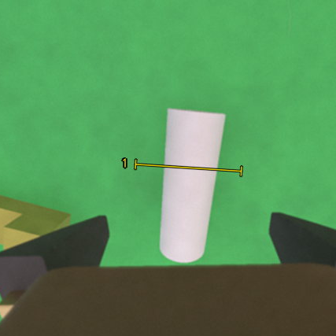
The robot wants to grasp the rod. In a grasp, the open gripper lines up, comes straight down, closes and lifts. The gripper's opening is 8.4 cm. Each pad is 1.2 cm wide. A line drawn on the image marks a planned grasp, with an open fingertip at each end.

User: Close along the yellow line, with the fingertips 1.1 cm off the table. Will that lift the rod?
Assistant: Yes.
